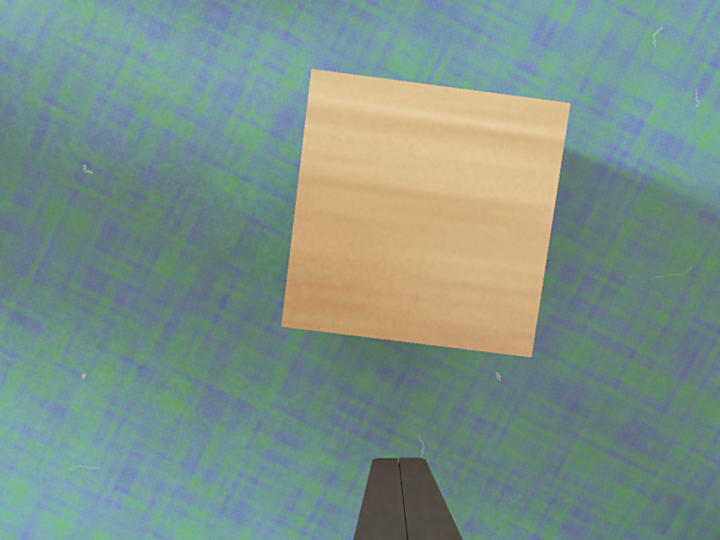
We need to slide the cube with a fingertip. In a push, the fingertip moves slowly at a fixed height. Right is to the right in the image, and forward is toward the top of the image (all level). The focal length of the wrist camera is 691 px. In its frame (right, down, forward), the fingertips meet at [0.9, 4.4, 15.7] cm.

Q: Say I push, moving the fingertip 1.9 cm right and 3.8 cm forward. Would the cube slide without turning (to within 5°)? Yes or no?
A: No

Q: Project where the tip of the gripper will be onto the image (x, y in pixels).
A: [482, 298]

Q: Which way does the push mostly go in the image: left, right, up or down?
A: up

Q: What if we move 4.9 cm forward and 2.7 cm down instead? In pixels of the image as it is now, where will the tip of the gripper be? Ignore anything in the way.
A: [392, 241]

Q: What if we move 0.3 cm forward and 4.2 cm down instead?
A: [388, 398]
